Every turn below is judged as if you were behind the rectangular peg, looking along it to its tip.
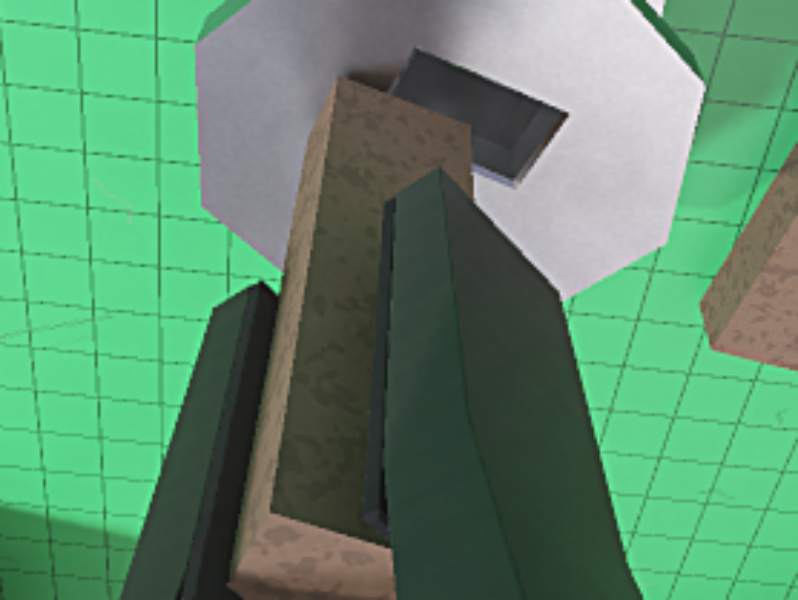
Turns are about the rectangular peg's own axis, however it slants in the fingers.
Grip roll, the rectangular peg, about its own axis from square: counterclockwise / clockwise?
Counterclockwise

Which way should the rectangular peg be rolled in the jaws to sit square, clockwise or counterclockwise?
Clockwise
